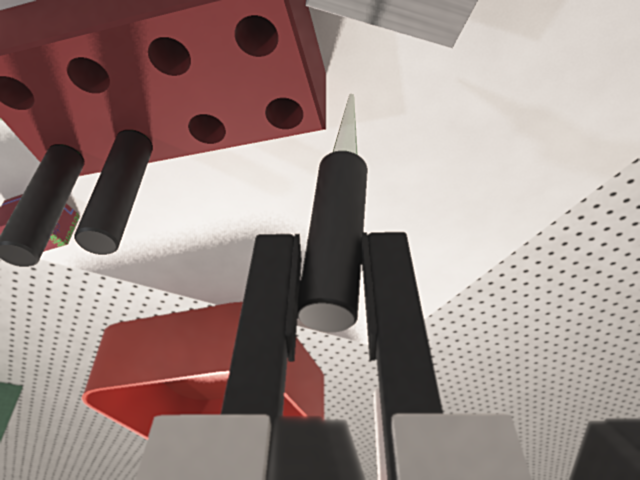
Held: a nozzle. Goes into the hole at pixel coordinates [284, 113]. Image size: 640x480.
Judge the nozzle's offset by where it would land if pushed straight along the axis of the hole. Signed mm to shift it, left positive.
27.1 mm

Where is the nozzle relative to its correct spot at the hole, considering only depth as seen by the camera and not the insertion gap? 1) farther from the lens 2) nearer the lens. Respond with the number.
2

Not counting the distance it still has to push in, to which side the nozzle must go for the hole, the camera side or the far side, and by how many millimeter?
To the far side, 17.1 mm.

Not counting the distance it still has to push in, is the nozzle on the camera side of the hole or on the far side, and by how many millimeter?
On the camera side, 17.1 mm.

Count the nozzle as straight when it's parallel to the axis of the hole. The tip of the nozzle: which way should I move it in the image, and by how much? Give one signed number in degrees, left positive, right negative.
5.4°

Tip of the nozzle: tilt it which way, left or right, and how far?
5.4° to the left

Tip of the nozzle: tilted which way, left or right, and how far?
5.4° to the right
